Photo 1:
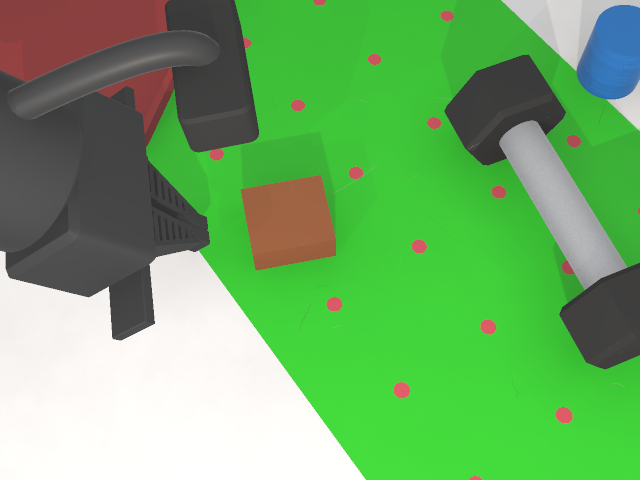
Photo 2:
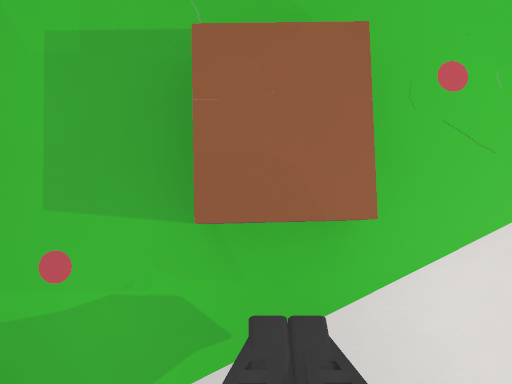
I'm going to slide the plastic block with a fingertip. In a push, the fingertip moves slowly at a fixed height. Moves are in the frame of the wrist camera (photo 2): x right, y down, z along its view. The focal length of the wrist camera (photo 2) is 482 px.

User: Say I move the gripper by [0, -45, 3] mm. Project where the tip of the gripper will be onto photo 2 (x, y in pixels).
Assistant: [283, 139]

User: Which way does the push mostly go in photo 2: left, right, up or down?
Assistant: up

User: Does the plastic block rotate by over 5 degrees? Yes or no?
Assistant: No

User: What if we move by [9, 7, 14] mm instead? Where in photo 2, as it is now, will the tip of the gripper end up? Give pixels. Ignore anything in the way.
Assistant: [318, 344]
